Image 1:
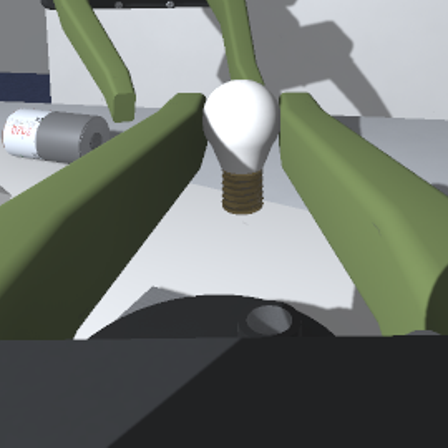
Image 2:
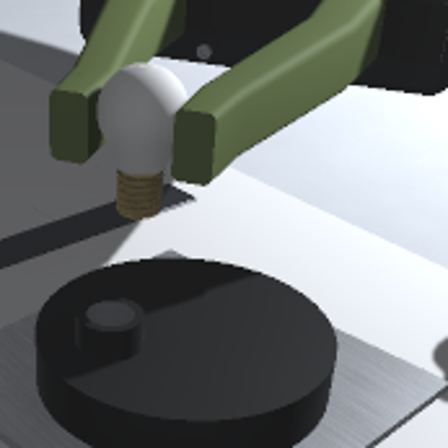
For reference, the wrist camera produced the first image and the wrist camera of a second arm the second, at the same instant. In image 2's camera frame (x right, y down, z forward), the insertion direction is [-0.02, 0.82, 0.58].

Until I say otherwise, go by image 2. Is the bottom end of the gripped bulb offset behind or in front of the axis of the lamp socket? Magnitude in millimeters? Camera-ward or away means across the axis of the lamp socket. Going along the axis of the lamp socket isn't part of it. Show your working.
Image 2: bottom at [138, 209], lamp socket at [110, 313]
Image 1: bottom at [242, 206], lamp socket at [269, 319]
Let g be the gap along the axis, d the offset away from image 2's camera, and s the offset to the right in image 2
s ≈ 6.3 mm
In image 2 it looks 26.4 mm out along the axis: 0.85 g + 0.52 d - 0.01 s = 26.4
In image 1 it looks 29.0 mm out along the axis: 0.82 g - 0.54 d - 0.2 s = 29.0
Solving: g = 33.9 mm, d = -4.5 mm
Final answer: 4.5 mm in front
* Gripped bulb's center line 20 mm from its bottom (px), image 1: [242, 138]
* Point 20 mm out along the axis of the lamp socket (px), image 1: [269, 255]
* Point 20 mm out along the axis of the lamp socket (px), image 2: [112, 249]
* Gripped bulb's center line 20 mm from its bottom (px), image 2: [142, 134]
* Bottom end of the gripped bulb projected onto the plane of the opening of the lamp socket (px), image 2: [133, 323]
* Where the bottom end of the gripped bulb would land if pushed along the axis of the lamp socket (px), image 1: [243, 315]

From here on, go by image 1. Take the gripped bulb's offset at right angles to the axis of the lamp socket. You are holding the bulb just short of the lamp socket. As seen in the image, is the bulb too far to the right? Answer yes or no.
No

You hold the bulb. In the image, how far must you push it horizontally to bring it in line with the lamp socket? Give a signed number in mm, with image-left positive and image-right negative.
-7.5 mm

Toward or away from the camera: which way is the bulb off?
Away from the camera

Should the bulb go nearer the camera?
Yes
